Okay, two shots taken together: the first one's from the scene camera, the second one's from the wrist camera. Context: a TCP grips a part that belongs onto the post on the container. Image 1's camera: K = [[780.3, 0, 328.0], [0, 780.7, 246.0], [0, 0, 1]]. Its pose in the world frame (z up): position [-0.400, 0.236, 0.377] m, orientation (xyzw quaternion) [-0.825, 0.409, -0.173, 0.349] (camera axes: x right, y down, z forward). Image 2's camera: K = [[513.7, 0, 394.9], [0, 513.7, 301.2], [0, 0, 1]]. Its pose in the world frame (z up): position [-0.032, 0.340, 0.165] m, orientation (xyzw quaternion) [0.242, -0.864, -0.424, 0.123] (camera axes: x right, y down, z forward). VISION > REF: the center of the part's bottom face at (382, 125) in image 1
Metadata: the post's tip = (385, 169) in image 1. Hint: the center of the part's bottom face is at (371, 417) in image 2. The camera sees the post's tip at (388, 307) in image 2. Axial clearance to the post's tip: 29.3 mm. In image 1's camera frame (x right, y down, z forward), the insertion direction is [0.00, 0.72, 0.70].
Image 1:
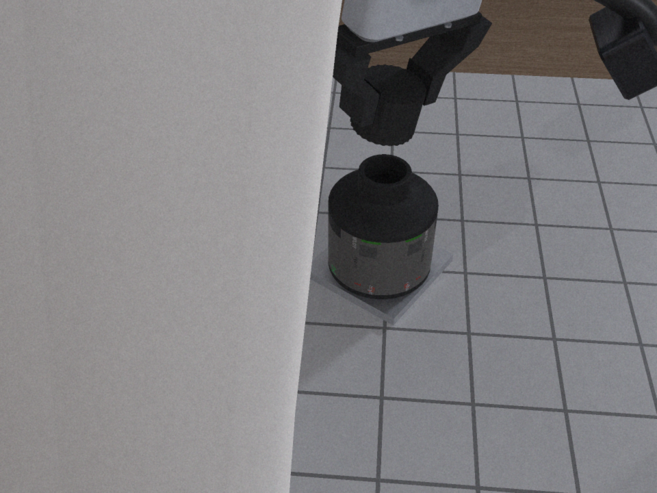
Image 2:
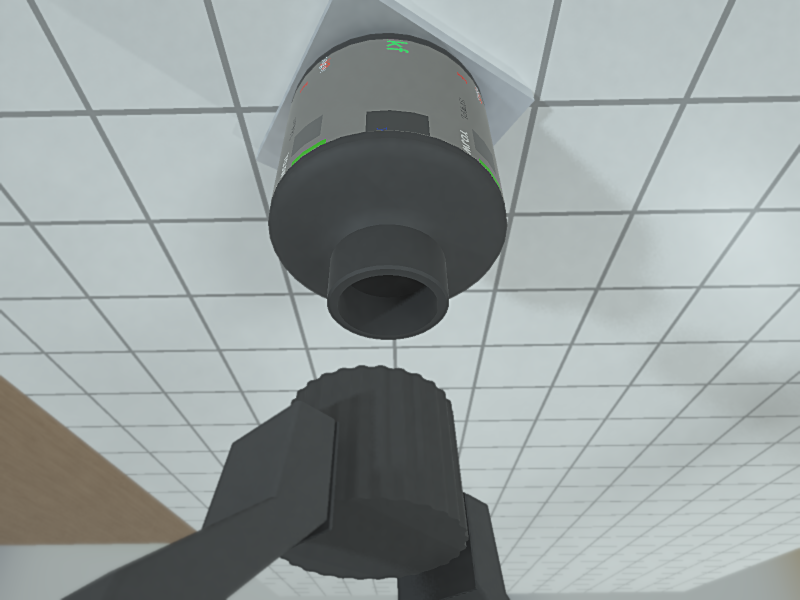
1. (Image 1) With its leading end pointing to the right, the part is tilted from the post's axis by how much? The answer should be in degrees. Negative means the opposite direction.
-9

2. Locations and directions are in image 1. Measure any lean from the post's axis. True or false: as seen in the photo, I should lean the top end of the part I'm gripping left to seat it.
True

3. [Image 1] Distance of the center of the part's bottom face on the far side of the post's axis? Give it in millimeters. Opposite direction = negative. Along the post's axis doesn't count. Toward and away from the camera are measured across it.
3.9

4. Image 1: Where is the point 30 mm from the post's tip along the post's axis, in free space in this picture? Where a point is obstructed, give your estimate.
(387, 128)

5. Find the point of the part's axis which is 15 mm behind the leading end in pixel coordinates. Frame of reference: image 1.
(387, 104)

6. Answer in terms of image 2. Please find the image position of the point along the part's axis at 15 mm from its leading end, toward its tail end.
(370, 477)

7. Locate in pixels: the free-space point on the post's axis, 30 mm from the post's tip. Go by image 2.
(388, 414)

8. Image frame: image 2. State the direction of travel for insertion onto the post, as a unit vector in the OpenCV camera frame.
[-0.01, -0.79, 0.61]

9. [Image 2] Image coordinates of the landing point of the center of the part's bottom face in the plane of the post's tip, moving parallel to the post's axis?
(373, 315)

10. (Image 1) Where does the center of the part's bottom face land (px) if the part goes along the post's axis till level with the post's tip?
(379, 165)
